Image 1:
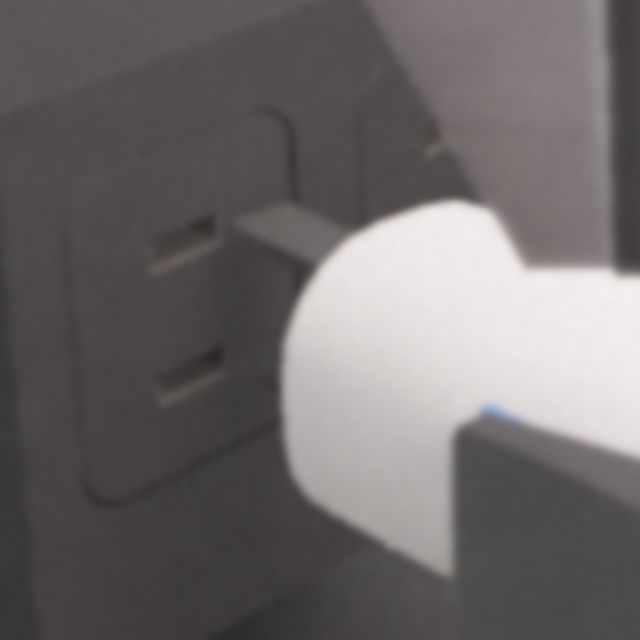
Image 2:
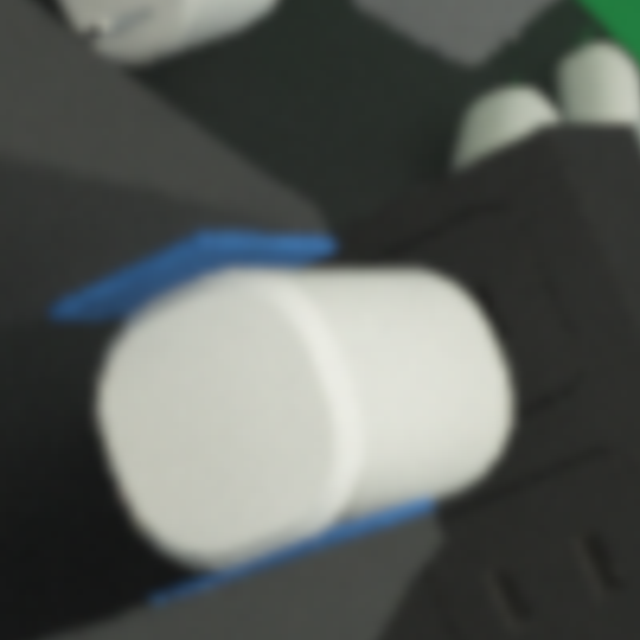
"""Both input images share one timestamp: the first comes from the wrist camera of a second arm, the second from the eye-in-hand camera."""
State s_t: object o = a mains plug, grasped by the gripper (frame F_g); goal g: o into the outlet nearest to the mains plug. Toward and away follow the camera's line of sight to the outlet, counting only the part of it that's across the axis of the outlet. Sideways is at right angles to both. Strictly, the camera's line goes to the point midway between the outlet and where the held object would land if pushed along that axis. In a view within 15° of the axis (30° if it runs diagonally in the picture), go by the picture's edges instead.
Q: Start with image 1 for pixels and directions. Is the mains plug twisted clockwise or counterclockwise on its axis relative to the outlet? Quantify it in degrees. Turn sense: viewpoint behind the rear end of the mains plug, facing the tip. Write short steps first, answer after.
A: Across its tip, its midline runs from (255, 211) to (262, 360)
Matched to the outlet, that would run from (253, 212) to (264, 359)
So it's rolled about 2° clockwise
Answer: 2 deg clockwise
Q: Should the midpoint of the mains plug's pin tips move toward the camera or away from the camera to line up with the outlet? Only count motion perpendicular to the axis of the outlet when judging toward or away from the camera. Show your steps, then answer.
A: Image 1: tip at (259, 286), outlet at (190, 308)
Image 2: tip at (459, 380), outlet at (442, 338)
Let g be the gap along the axis, d the offset away from image 1's camera, and s the offset downward in image 1
s ≈ -4.1 mm
In image 1 it looks 4.5 mm out along the axis: 0.73 g + 0.69 d + 0.01 s = 4.5
In image 2 it looks 5.6 mm across the axis (down is positive): 0.84 d - 0.54 s = 5.6
Solving: g = 2.4 mm, d = 4.0 mm
Answer: toward
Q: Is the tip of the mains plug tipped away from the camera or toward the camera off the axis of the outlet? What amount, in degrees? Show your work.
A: If it were straight, the mains plug would be seen about 48° from end-on
It's seen about 43° from end-on
Its rear end leans 48 - 43 = 5° toward the camera, so its tip points away from the camera
Answer: 5 deg away
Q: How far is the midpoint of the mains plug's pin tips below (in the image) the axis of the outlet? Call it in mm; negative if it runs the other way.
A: -4.1
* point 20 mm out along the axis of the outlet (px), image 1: (354, 385)
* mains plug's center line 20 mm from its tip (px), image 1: (409, 360)
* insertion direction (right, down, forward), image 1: [-0.78, -0.29, 0.56]
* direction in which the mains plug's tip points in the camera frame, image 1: [-0.72, -0.28, 0.63]
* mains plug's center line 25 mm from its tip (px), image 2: (377, 394)
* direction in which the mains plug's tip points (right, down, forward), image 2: [0.37, 0.00, 0.93]
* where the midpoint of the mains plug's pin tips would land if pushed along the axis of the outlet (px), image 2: (466, 377)
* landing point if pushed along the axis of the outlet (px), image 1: (240, 278)
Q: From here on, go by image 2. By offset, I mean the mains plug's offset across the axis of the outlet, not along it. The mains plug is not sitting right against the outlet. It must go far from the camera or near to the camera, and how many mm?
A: Far from the camera, by 1.1 mm.
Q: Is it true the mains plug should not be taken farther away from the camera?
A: No
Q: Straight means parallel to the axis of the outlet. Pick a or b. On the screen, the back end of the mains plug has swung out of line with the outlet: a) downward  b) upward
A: b
